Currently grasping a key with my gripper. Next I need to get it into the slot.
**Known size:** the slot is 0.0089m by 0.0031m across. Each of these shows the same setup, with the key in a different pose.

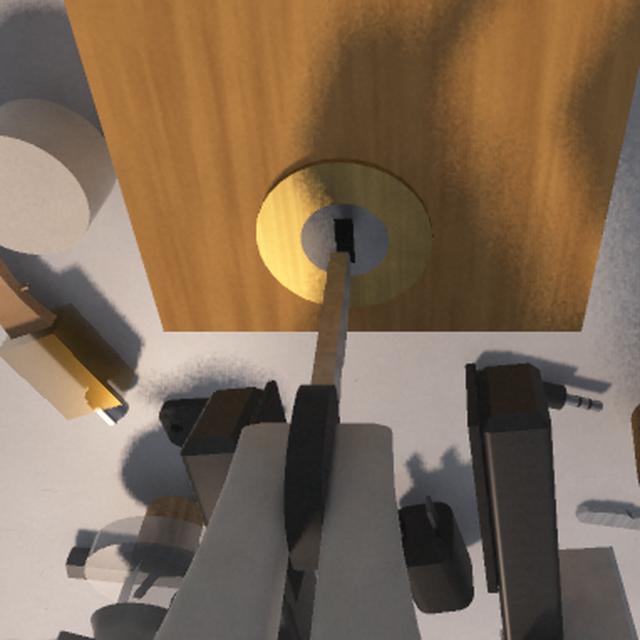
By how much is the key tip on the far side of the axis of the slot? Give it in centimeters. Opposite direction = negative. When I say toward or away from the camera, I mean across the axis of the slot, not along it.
0.0

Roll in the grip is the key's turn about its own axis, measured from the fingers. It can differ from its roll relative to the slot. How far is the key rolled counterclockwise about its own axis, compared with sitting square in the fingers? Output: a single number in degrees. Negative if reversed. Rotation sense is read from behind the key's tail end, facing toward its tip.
0

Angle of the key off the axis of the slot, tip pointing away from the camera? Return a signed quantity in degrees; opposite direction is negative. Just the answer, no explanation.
0
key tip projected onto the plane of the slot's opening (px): [344, 241]
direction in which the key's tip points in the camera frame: [0.00, -0.63, 0.78]
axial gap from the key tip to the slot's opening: 0.6 cm

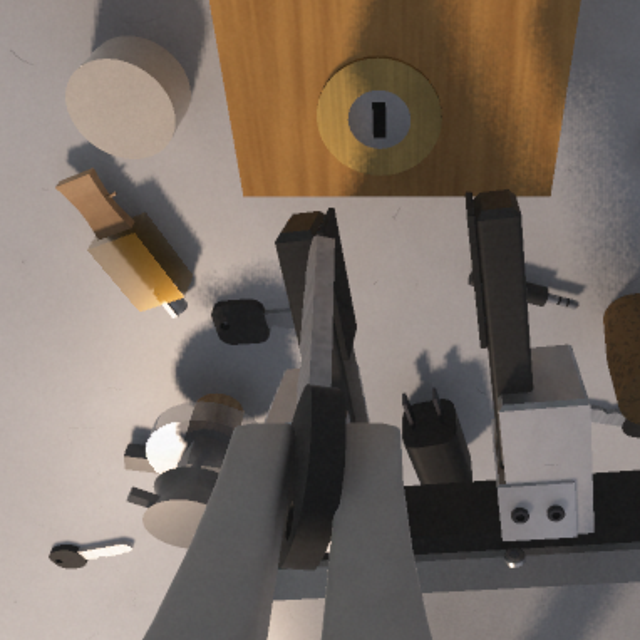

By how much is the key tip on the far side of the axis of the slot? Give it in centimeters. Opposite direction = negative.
-0.7

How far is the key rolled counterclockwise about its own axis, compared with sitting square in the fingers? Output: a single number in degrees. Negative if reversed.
-18

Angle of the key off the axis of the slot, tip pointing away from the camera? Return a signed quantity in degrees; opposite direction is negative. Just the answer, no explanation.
-5
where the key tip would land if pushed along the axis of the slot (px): [346, 87]
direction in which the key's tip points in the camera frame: [-0.06, -0.70, 0.71]
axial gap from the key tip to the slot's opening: 6.1 cm

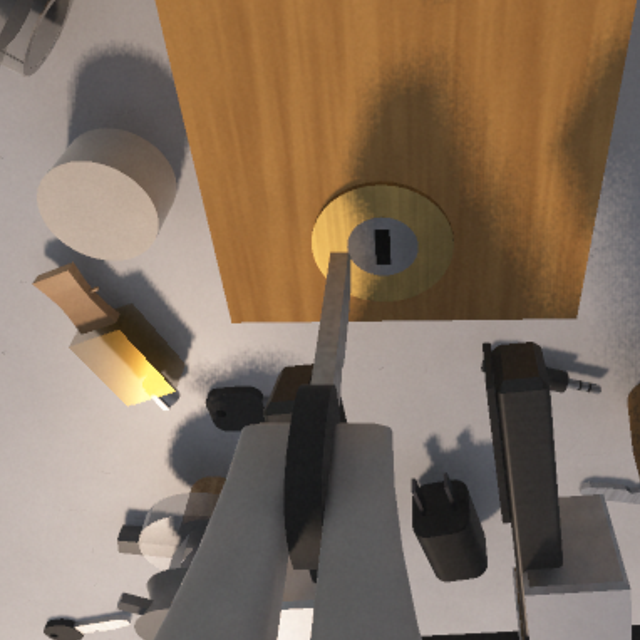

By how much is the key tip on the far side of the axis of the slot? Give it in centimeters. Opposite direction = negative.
-1.6

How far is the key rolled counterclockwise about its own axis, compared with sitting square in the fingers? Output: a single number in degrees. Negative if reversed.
0

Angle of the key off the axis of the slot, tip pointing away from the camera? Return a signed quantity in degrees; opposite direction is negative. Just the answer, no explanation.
0
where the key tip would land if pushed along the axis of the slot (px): [352, 176]
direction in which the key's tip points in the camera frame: [0.00, -0.63, 0.77]
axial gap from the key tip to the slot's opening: 2.7 cm

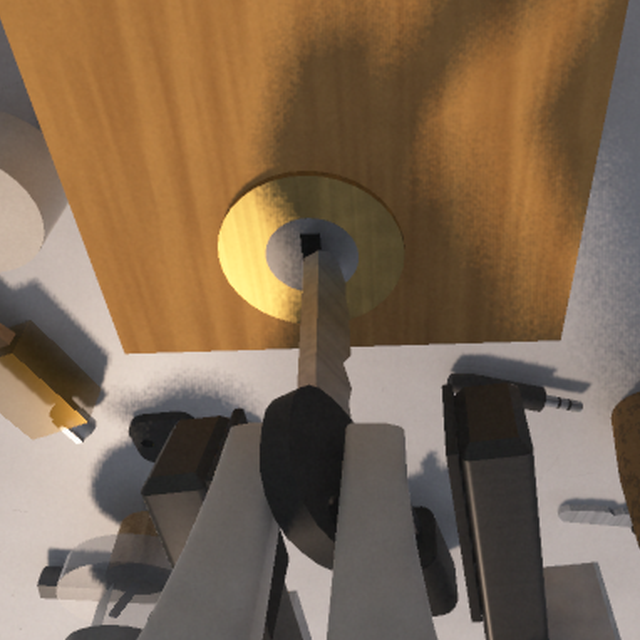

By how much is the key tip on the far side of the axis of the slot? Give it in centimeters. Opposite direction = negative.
0.0

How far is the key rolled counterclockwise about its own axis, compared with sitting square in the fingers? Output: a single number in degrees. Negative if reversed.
29
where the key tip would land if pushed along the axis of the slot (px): [327, 260]
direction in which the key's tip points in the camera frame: [-0.08, -0.64, 0.77]
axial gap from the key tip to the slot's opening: 0.0 cm
